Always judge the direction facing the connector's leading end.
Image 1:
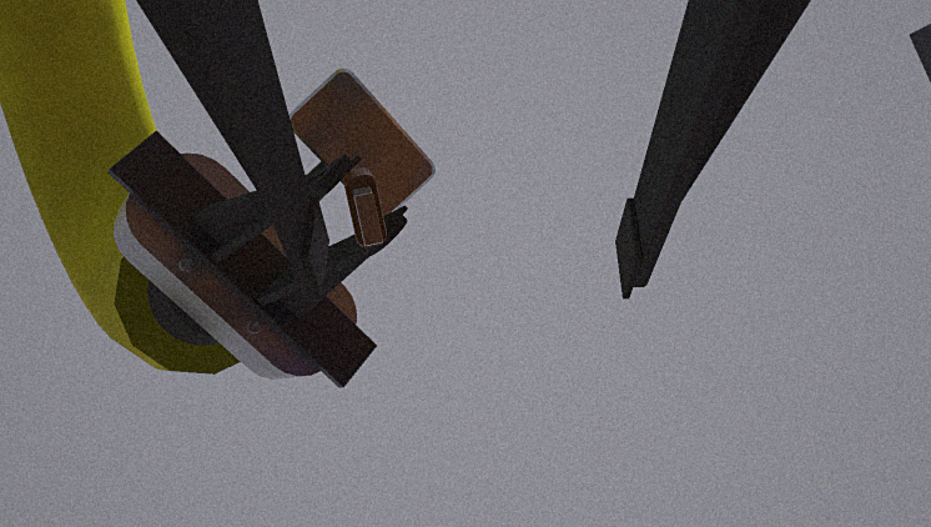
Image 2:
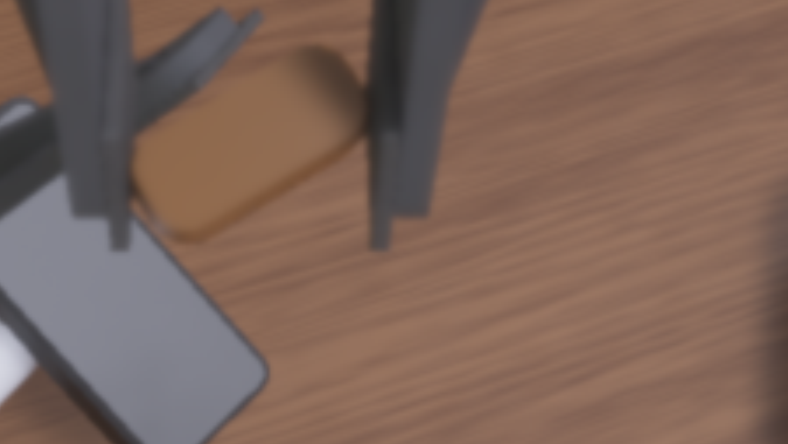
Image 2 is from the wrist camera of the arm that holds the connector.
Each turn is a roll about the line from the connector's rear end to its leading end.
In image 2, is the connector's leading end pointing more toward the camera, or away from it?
Away
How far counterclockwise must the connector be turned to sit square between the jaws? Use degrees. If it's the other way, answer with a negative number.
31
